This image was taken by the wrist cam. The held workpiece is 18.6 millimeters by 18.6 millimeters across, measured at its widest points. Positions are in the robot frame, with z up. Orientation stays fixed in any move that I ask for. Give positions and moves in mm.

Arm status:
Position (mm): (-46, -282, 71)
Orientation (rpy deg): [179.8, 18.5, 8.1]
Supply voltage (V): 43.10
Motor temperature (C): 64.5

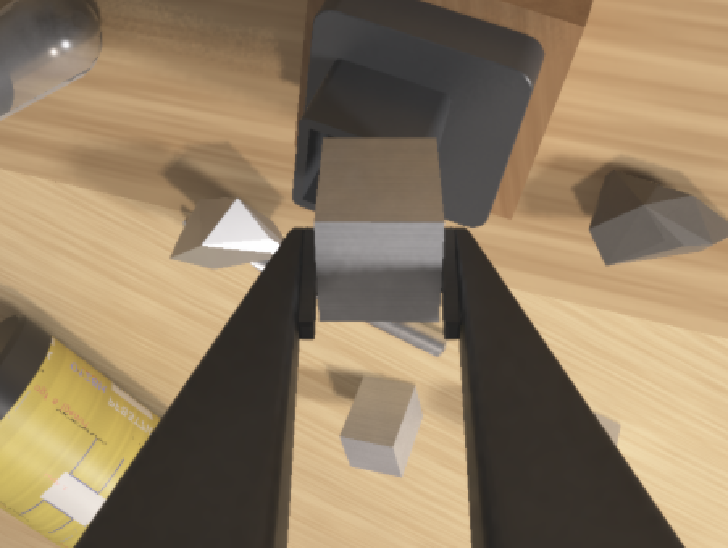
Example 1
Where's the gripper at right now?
(-46, -282, 71)

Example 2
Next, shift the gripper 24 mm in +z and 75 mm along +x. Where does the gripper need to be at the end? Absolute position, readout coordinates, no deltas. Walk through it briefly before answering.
Now at (-46, -282, 71)
Move by (75, 0, 24)
x: -46 + 75 = 29
y: -282 + 0 = -282
z: 71 + 24 = 95
Final answer: (29, -282, 95)

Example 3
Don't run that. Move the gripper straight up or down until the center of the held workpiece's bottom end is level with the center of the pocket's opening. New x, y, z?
(-46, -282, 62)
